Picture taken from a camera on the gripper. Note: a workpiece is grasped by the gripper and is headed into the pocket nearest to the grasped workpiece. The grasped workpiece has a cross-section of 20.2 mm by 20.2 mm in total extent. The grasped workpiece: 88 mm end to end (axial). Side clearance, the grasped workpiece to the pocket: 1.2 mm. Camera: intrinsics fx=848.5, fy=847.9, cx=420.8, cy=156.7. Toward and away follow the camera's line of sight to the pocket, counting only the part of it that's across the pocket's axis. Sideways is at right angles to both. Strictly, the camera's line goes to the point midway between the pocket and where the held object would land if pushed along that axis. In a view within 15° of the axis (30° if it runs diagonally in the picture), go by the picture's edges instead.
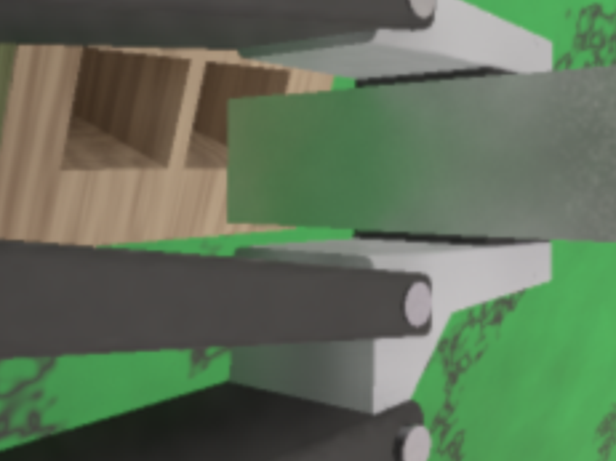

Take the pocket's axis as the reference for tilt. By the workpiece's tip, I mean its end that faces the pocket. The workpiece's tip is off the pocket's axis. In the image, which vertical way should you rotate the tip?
Up
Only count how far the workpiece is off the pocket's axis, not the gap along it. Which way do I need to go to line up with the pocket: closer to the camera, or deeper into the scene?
Closer to the camera.
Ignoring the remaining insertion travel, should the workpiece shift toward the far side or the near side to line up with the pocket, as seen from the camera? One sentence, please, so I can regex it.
It should shift toward the near side.
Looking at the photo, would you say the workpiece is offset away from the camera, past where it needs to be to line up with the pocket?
Yes
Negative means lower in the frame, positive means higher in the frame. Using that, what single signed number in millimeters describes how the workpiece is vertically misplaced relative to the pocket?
+4.1 mm
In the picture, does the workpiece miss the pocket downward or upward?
It misses upward in the picture.
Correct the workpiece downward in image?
Yes
